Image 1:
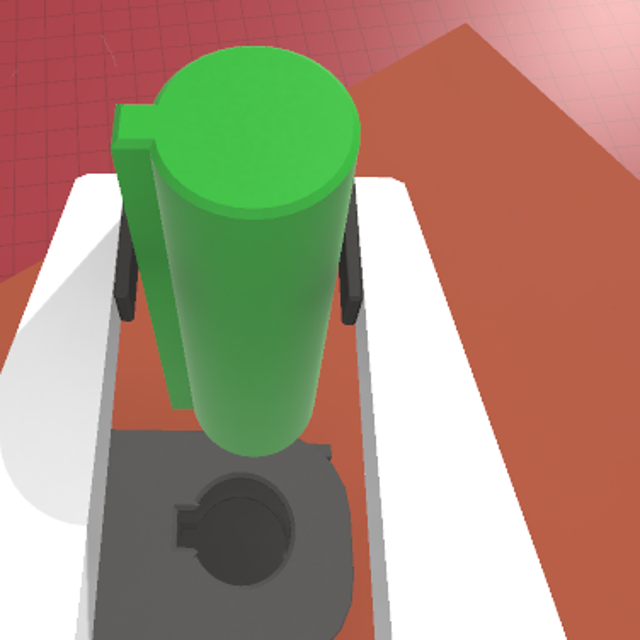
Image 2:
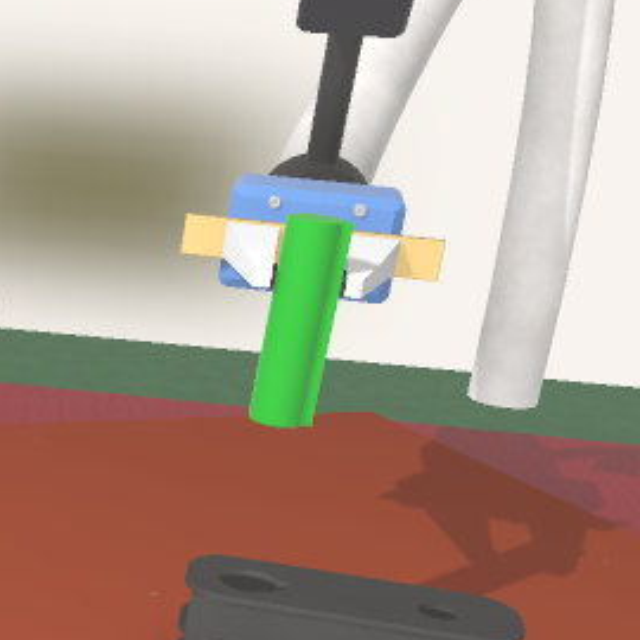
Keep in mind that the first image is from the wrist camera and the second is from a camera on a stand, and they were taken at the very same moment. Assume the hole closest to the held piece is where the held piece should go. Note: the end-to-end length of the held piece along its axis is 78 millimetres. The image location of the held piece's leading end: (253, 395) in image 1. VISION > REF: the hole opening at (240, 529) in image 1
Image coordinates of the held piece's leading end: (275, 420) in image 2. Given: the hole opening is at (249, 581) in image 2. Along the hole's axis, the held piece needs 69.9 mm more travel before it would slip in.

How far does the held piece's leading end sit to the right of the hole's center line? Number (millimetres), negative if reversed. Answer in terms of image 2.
-1.3
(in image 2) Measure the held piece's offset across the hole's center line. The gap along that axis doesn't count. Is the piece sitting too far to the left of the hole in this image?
Yes
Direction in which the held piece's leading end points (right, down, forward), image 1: [0.02, 0.58, 0.81]
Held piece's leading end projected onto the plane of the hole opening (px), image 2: (245, 587)
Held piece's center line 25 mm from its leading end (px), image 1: (253, 337)
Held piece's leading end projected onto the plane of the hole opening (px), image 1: (247, 491)
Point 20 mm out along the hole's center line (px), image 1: (241, 510)
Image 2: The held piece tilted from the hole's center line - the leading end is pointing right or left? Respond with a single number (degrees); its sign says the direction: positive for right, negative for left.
-1
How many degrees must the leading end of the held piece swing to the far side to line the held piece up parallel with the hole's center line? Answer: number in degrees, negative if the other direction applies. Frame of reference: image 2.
-1
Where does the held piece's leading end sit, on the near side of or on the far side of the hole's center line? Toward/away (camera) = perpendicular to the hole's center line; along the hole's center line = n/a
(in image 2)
Near side
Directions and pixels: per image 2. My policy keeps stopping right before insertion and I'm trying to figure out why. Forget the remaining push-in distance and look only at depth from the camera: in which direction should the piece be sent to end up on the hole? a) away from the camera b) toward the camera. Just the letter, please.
a
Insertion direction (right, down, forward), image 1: [0.00, 0.57, 0.82]
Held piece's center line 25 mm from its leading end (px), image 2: (287, 357)
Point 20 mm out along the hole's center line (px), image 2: (257, 535)
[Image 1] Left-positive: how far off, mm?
-1.6 mm
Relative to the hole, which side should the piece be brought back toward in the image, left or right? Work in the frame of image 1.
Left
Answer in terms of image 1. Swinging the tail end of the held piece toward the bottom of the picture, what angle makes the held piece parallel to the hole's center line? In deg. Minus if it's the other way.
+1
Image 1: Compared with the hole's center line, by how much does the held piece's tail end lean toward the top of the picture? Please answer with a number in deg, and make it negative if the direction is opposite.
+1
